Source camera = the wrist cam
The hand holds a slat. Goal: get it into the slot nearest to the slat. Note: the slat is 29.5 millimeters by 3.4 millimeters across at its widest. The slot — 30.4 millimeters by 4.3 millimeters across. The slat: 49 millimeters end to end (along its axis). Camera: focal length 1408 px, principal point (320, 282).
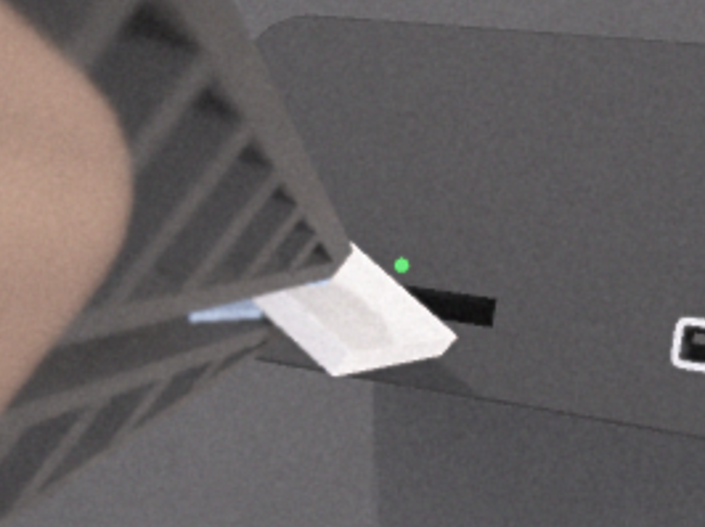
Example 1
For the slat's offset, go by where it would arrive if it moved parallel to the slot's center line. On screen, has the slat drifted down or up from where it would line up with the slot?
Up
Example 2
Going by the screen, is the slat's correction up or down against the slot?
The correction is down on the screen.
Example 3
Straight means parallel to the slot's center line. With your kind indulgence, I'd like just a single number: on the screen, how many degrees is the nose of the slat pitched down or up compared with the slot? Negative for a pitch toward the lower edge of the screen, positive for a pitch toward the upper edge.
+5.1°
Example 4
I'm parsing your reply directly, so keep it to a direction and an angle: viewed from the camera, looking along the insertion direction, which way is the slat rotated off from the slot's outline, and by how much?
clockwise 32.3°
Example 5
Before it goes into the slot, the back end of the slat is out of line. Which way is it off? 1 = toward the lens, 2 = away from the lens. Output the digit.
1
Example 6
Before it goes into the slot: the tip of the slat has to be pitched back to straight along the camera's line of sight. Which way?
Toward the lens
